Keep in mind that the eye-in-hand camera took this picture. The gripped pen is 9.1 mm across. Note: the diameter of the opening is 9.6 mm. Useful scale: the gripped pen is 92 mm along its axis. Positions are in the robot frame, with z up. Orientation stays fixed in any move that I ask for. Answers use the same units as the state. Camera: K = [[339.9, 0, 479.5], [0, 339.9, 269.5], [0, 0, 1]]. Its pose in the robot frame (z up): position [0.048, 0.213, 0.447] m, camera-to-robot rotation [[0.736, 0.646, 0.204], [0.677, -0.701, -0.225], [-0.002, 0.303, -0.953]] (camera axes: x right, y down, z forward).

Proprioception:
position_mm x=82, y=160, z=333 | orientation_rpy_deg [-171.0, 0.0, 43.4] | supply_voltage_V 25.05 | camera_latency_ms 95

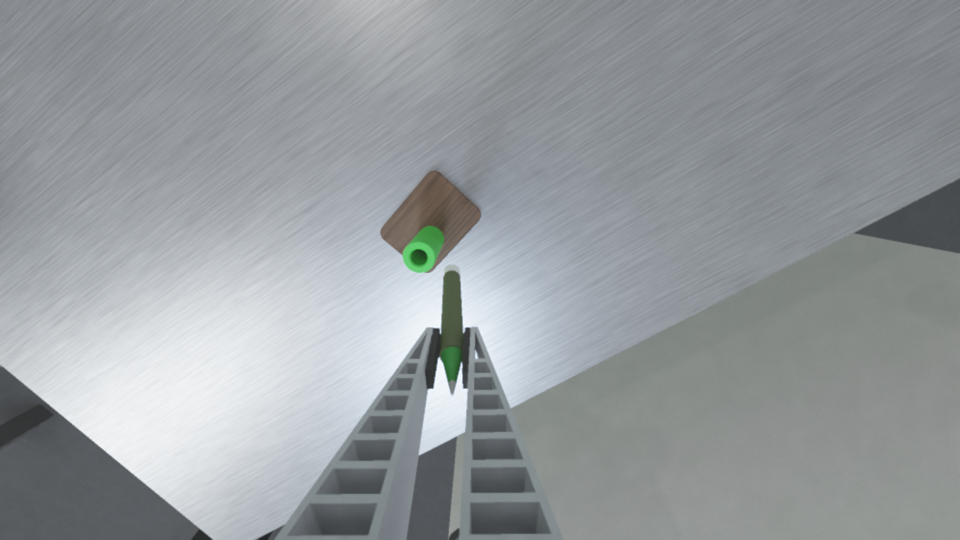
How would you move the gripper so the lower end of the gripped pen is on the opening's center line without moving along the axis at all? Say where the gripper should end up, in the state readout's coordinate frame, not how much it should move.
x=64, y=153, z=333

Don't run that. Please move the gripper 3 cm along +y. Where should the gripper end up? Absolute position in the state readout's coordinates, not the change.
x=82, y=190, z=333
